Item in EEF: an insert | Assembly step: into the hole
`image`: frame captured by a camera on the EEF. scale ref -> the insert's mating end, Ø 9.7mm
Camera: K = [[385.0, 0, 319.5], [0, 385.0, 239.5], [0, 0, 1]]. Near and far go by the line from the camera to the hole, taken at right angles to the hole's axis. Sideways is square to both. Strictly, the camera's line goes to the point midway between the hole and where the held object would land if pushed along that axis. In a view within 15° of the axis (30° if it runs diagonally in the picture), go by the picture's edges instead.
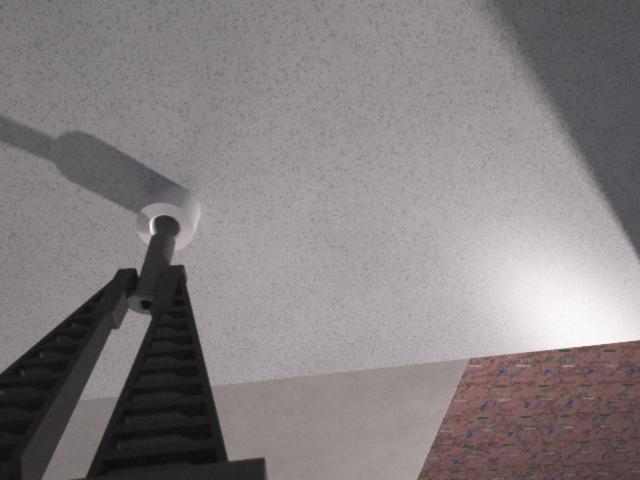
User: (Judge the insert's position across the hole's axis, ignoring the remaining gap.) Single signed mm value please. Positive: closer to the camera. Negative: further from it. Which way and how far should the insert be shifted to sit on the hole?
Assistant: 2.6

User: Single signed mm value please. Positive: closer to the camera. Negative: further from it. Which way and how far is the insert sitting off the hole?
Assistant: -2.6

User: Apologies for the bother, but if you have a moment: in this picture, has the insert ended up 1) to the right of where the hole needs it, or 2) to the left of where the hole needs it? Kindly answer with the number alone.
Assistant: 1

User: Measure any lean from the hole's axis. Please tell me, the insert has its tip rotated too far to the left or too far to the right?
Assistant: Too far to the left.

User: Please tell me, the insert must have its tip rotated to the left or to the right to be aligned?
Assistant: To the right.

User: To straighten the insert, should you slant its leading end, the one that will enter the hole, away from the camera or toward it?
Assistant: away
